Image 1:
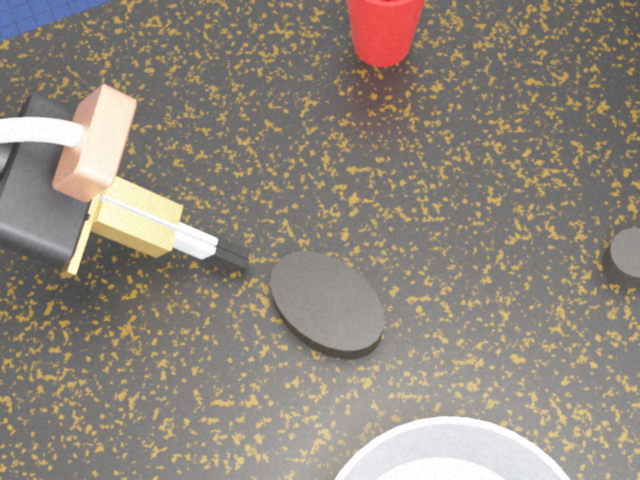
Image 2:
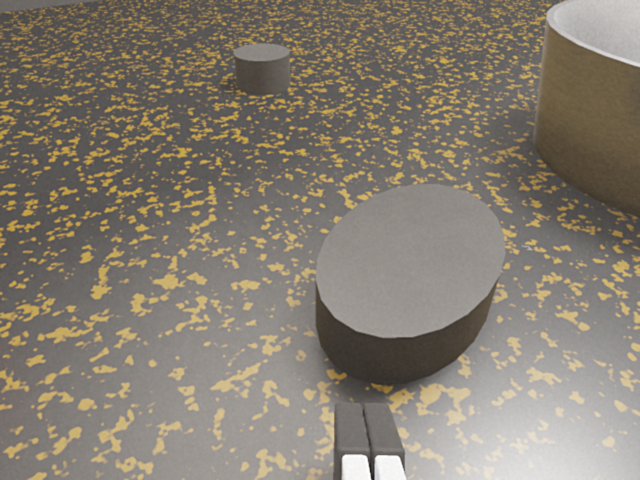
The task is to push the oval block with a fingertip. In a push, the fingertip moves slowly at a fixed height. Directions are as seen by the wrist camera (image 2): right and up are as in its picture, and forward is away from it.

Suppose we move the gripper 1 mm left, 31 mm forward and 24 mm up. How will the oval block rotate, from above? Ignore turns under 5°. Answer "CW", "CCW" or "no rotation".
CW

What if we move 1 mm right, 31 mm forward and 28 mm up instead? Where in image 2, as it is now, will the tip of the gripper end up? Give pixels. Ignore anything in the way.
(356, 314)
